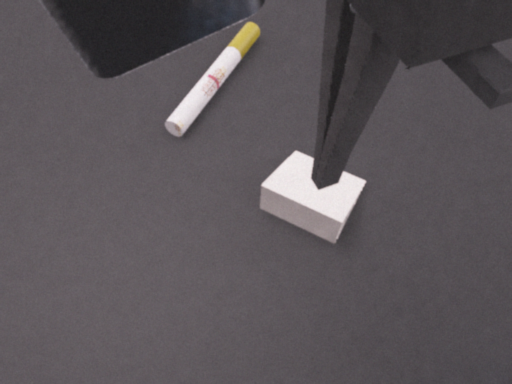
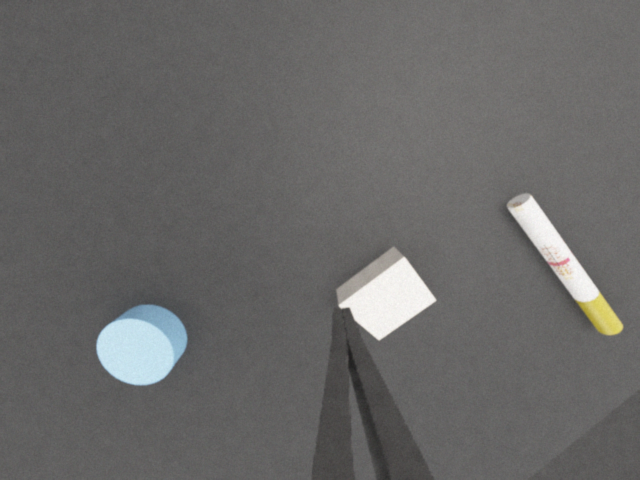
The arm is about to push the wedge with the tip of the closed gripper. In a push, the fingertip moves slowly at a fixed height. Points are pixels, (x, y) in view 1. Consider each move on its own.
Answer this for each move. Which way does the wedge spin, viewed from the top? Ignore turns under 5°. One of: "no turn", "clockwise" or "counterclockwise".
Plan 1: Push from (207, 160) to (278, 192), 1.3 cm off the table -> counterclockwise
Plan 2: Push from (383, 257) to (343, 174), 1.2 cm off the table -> counterclockwise
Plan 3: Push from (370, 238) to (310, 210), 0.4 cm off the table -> clockwise
